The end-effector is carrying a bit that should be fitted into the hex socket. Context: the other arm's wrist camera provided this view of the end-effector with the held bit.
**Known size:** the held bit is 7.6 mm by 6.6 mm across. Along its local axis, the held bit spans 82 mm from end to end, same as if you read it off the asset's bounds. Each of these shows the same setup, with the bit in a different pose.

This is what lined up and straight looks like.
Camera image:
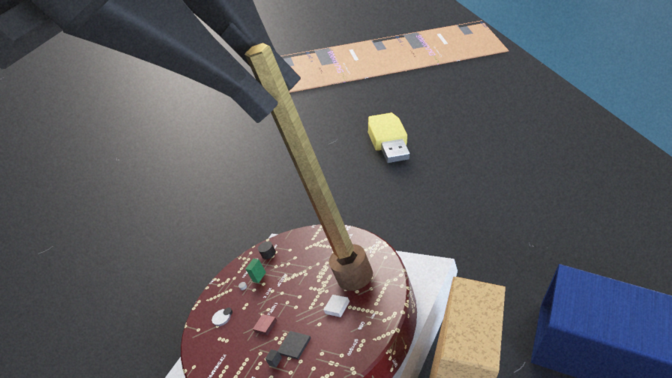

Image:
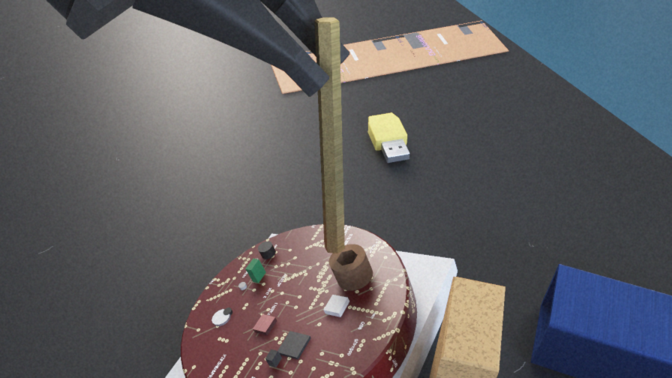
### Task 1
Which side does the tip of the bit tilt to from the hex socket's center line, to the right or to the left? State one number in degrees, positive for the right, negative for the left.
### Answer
-18

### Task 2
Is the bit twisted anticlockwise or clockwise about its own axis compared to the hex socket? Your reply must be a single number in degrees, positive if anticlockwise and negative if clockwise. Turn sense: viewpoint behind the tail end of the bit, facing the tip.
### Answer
-13
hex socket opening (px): (346, 257)

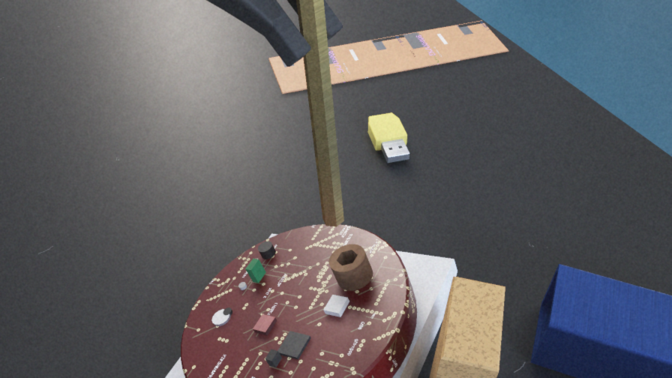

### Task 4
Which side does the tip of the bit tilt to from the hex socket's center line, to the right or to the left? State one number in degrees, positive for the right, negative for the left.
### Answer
-13

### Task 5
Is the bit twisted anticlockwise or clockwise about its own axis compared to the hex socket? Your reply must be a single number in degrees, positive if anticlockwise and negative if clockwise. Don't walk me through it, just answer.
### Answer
-14
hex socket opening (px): (346, 257)

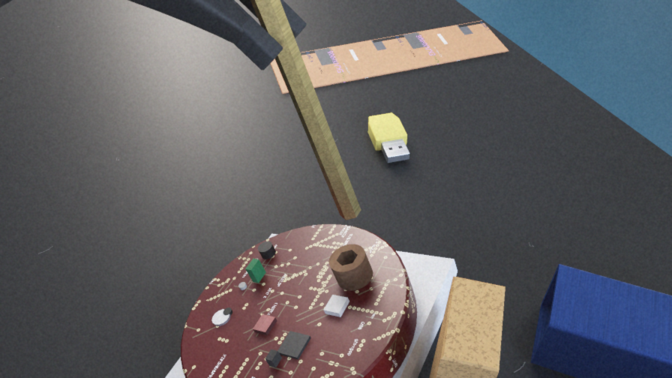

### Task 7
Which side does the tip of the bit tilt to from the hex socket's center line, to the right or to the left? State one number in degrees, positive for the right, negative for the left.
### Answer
0

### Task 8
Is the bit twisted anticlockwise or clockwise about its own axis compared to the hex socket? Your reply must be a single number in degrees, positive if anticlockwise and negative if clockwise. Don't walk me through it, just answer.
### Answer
-1
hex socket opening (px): (346, 257)

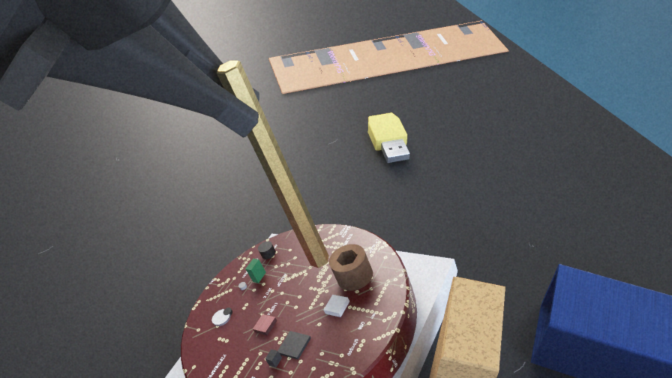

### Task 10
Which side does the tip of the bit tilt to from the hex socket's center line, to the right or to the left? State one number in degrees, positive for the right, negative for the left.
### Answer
0

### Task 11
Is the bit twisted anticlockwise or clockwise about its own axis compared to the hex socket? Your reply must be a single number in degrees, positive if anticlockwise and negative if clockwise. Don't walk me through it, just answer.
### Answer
+22
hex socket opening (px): (346, 257)

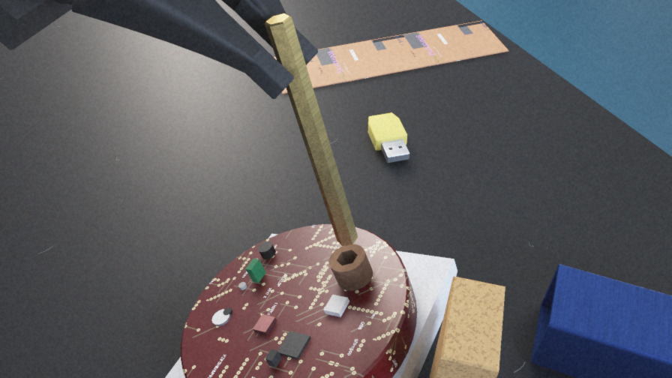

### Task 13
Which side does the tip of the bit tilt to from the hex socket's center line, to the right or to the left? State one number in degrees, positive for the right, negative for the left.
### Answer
-4

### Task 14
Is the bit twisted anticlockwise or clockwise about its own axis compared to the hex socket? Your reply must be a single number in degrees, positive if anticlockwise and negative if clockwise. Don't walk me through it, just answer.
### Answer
-3
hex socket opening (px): (346, 257)

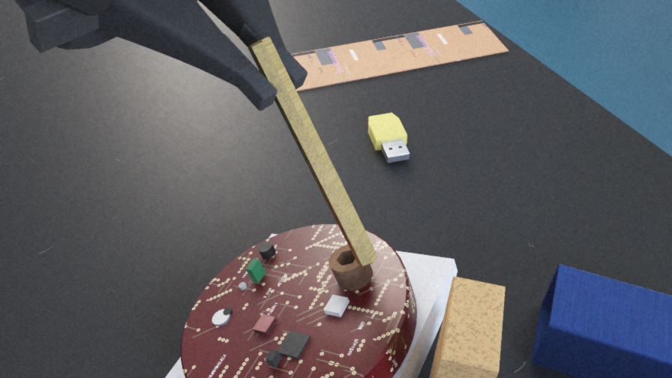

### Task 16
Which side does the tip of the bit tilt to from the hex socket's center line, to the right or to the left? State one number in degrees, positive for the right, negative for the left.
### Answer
+4

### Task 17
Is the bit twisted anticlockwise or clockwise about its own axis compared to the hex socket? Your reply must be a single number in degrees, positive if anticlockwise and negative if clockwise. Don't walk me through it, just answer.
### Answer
+2
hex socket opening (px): (346, 257)

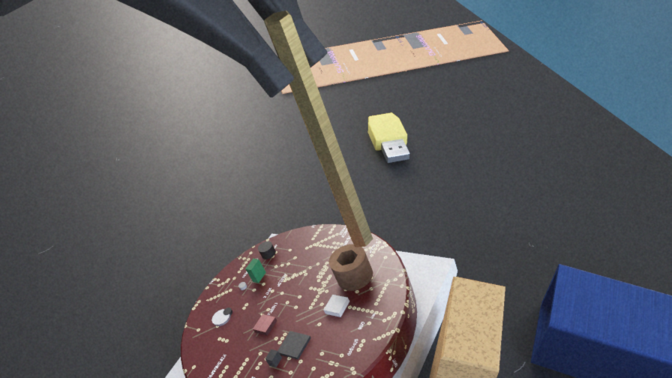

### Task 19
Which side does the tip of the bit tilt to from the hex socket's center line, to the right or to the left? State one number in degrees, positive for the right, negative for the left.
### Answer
-1

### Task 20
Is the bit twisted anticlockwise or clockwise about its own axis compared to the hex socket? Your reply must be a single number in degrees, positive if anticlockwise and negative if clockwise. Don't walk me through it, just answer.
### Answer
-14
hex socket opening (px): (346, 257)
